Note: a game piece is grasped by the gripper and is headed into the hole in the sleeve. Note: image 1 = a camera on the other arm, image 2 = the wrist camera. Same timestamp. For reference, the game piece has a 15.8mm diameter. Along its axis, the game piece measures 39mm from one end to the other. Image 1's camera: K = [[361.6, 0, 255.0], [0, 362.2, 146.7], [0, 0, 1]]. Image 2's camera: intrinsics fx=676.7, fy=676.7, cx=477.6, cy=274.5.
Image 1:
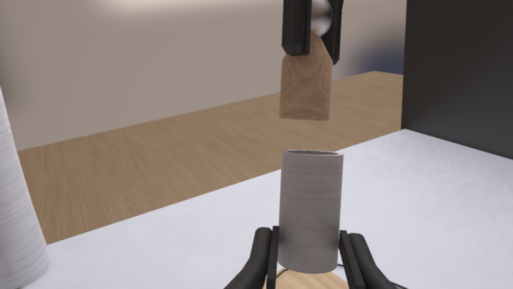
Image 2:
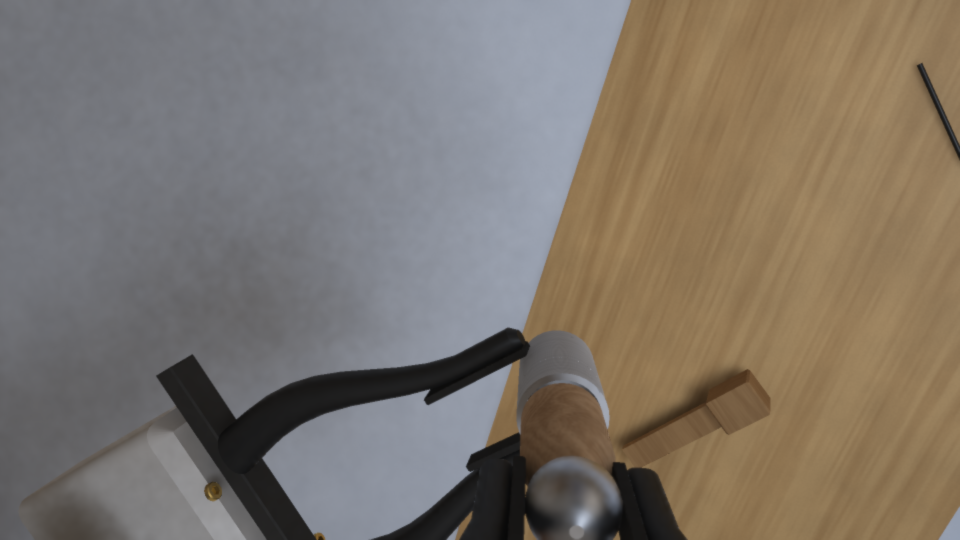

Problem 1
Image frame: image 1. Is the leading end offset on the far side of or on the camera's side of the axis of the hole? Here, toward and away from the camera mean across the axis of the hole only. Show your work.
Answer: Image 1: leading end at (303, 119), hole at (312, 152)
Image 2: leading end at (562, 421), hole at (562, 417)
Let g be the gap along the axis, d the offset away from image 1's camera, and s the offset to the right in image 1
s ≈ -3.1 mm
In image 1 it looks 10.1 mm out along the axis: 1.0 g + 0.08 d = 10.1
In image 2 it looks -0.2 mm across the axis (right is positive): 0.94 d + 0.35 s = -0.2
Solving: g = 10.0 mm, d = 0.9 mm
Answer: Far side
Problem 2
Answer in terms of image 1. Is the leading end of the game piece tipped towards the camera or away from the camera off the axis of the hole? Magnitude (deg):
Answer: 0 degrees
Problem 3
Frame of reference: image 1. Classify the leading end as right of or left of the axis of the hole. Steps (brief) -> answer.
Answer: Leading end at (303, 119), hole at (312, 152)
Gap along the axis ≈ 10.1 mm
Pushed straight in, it lands at (302, 151)
Its miss has a component of 10.1 px left
Scale that way ≈ 3.2 px/mm
Offset = 10.1 / 3.2 = 3.2 mm
Answer: Left
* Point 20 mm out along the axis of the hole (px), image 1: (315, 88)
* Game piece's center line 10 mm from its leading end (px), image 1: (305, 87)
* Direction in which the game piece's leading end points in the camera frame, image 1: [-0.05, 1.00, 0.07]
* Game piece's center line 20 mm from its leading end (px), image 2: (568, 468)
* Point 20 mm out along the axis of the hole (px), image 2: (567, 460)
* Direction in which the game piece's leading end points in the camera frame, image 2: [0.07, -0.17, 0.98]
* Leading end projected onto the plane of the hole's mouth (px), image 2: (559, 402)
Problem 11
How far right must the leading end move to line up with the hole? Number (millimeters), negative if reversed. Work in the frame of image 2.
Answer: 0.2
